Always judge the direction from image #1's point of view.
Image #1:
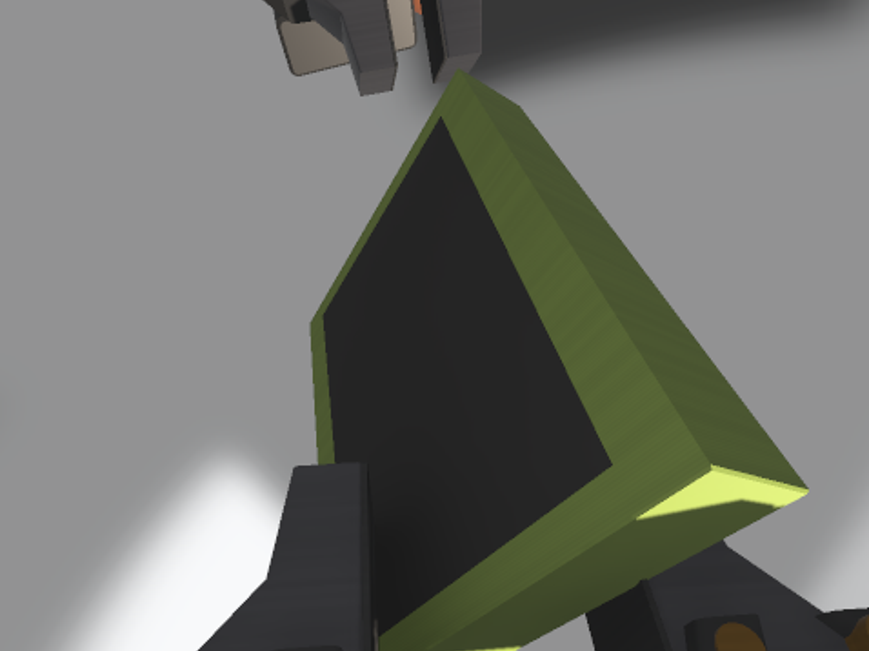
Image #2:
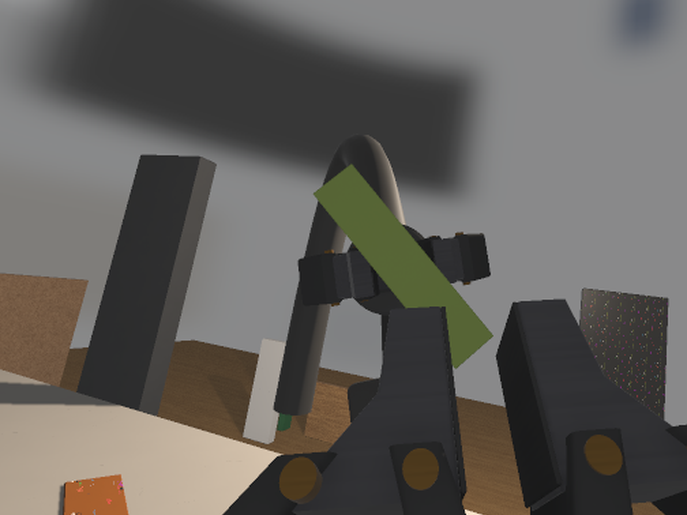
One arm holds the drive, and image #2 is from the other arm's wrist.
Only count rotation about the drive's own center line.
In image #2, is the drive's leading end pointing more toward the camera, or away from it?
toward
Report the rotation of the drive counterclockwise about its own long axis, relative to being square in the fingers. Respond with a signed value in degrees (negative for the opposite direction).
-31
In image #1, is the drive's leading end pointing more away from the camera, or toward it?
away
